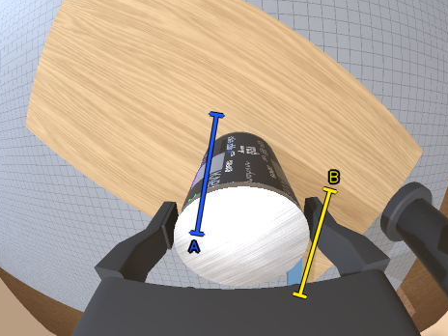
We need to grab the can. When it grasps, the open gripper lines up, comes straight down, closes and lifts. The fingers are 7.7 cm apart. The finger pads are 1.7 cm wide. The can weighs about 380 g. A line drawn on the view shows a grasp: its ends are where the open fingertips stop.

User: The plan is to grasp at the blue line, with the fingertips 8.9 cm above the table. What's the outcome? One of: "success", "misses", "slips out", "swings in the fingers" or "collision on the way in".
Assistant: collision on the way in
